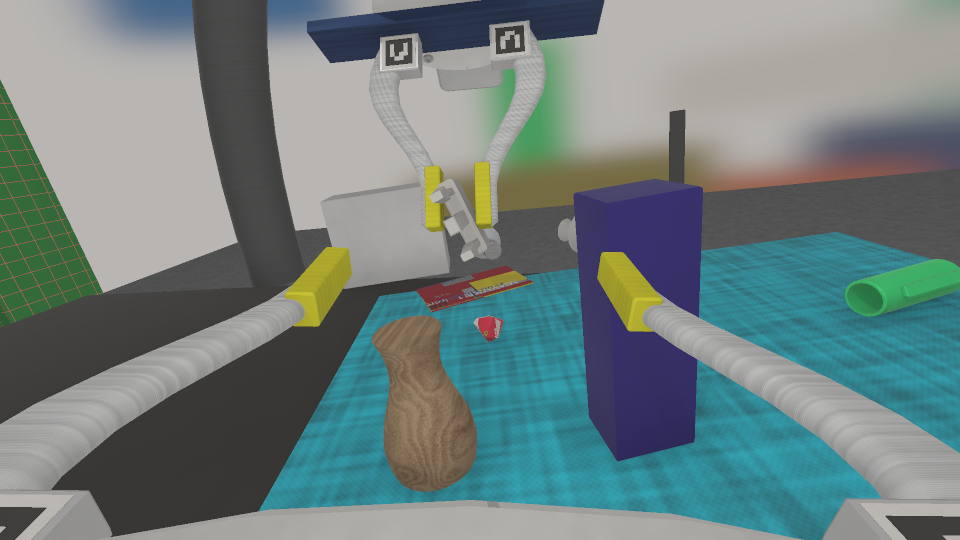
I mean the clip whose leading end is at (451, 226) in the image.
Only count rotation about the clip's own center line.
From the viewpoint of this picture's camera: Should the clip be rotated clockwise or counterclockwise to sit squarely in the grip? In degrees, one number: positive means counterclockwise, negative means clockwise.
-23
